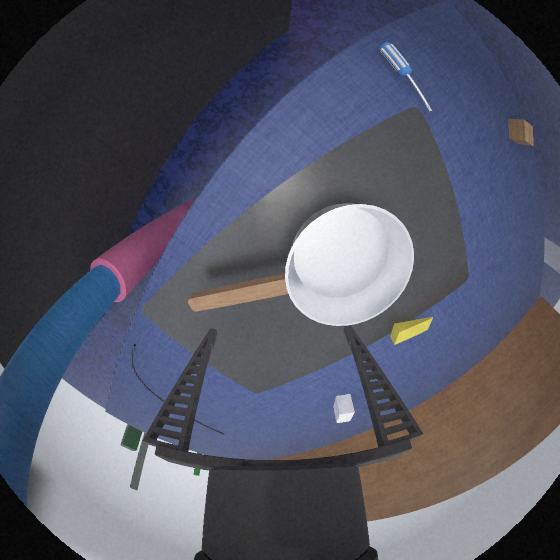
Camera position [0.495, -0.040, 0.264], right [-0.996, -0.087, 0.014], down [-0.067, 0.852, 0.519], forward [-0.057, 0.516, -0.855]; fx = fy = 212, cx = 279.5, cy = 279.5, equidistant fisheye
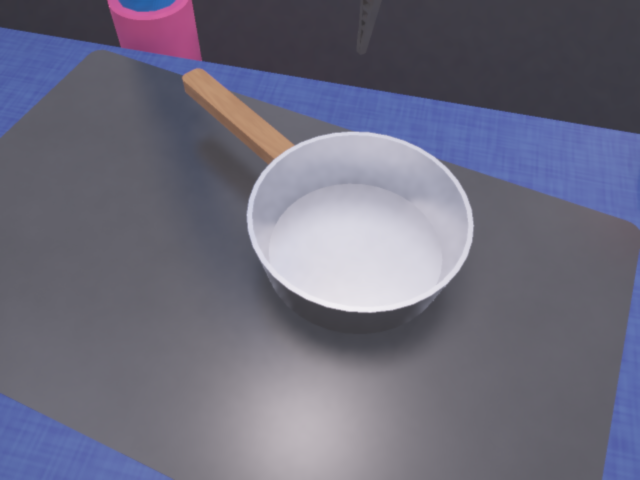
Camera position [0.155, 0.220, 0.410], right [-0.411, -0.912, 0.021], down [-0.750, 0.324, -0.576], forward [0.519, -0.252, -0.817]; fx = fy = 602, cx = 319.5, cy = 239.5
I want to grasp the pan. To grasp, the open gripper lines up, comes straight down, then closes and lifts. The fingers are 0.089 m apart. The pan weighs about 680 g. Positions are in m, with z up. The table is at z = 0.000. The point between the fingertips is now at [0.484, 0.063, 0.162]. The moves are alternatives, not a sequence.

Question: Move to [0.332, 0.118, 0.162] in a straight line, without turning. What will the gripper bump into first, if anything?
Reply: Nothing

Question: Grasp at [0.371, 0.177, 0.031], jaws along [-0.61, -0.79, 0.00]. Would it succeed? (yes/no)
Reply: no
